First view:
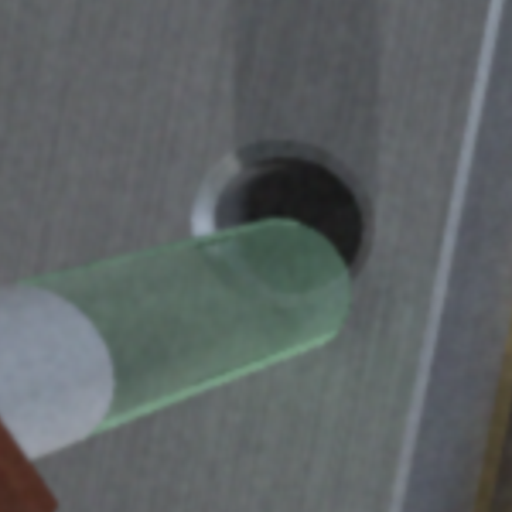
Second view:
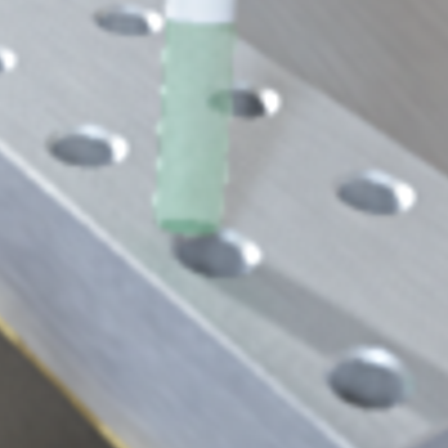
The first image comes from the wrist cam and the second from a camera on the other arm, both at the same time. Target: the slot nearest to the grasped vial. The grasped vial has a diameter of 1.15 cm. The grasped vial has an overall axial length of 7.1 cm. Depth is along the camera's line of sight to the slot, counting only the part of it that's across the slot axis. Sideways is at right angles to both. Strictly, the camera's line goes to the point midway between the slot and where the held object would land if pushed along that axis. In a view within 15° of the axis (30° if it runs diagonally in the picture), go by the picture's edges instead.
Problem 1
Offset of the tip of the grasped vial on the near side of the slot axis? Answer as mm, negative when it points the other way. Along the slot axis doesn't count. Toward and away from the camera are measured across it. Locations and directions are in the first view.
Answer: +3.1

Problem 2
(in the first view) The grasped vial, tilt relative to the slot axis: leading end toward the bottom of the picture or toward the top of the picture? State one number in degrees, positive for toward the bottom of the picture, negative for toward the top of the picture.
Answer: -19

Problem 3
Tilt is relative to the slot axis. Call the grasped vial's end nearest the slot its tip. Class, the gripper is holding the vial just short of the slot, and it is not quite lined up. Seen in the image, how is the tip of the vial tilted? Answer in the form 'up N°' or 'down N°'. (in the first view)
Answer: up 19°

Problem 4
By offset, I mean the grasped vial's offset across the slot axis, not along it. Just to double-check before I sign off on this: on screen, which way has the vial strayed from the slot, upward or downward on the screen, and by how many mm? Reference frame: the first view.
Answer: Downward, 4.7 mm

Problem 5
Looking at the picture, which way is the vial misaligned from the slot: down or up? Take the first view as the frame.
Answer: Down

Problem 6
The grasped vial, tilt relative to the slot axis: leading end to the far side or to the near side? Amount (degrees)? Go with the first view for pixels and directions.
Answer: 7° to the near side
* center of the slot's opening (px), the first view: [284, 223]
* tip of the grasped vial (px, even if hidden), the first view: [290, 283]
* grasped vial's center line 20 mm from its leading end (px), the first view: [158, 325]
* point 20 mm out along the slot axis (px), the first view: [213, 191]
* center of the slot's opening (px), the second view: [214, 251]
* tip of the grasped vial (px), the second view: [187, 226]
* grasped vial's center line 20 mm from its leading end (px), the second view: [195, 110]
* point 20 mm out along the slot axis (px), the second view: [230, 151]
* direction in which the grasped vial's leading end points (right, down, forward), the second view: [-0.04, 0.98, 0.19]
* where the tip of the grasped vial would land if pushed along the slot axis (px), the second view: [185, 239]
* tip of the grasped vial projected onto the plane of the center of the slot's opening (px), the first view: [299, 286]
